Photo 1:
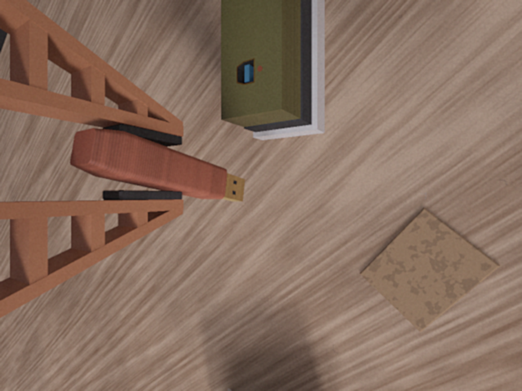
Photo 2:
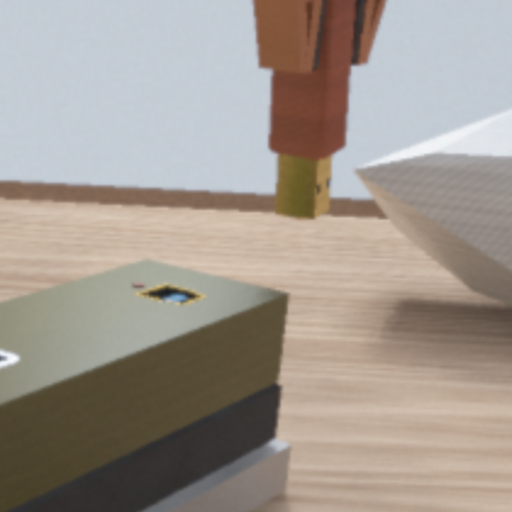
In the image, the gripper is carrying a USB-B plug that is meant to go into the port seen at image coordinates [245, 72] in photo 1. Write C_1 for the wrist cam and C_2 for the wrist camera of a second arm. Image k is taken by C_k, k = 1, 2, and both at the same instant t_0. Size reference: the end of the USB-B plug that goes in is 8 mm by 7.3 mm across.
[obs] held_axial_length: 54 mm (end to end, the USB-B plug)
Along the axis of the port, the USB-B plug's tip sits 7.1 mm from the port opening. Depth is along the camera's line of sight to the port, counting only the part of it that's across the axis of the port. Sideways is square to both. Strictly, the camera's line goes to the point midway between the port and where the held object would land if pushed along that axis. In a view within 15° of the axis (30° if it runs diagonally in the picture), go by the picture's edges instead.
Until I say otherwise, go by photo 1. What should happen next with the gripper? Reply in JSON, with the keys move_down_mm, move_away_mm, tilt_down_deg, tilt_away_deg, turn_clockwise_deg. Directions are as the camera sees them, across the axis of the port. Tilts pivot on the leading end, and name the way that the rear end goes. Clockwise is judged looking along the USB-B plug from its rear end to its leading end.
{"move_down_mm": -41.8, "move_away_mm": 16.3, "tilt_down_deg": 8, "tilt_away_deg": -4, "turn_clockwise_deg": 0}
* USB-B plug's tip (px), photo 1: (236, 190)
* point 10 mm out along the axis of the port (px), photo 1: (229, 62)
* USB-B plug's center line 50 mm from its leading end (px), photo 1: (99, 151)
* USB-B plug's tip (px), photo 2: (303, 212)
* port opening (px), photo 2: (172, 294)
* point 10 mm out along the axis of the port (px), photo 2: (178, 234)
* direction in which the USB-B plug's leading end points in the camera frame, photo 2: [0.06, 0.92, 0.40]
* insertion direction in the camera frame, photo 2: [-0.04, 0.96, 0.28]
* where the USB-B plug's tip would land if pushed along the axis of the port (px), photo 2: (298, 249)
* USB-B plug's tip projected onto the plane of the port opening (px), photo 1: (247, 190)
